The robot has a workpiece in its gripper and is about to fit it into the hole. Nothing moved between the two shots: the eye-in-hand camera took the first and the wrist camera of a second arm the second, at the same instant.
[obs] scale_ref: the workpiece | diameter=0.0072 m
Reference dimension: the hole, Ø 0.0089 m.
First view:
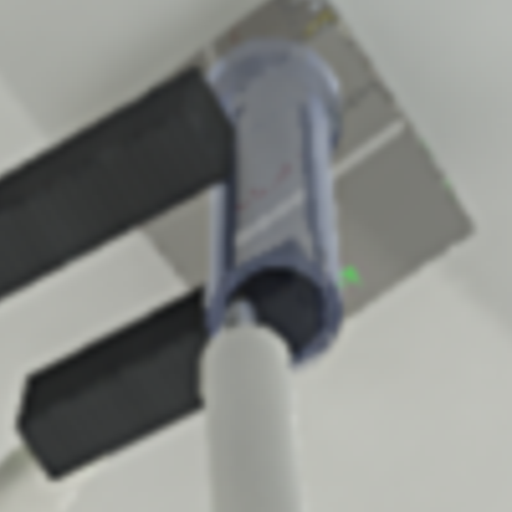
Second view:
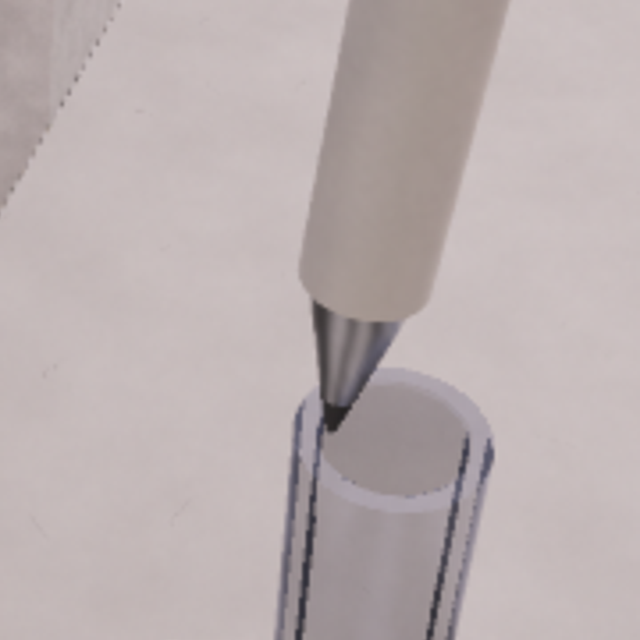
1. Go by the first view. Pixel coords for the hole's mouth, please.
[275, 315]
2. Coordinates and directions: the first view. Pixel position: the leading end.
[239, 296]
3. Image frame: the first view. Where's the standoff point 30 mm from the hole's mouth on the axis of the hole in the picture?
[280, 484]
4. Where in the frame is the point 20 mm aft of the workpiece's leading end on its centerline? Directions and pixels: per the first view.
[250, 419]
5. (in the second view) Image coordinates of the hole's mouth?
[393, 436]
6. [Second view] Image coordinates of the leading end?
[330, 428]
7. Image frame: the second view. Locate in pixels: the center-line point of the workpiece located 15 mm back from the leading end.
[377, 225]
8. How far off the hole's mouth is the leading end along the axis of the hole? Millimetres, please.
1.9 mm
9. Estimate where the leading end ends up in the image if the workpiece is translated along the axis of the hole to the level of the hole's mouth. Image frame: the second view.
[328, 451]
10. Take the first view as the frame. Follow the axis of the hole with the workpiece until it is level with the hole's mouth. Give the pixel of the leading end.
[239, 286]
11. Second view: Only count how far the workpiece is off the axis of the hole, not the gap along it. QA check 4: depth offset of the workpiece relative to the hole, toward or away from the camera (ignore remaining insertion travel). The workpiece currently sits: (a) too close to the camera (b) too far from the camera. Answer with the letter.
a
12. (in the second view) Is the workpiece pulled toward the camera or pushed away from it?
pulled
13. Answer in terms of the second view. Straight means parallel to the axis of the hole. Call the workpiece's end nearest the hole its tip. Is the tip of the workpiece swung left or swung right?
It's swung left.
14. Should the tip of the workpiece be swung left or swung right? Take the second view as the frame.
It should be swung right.
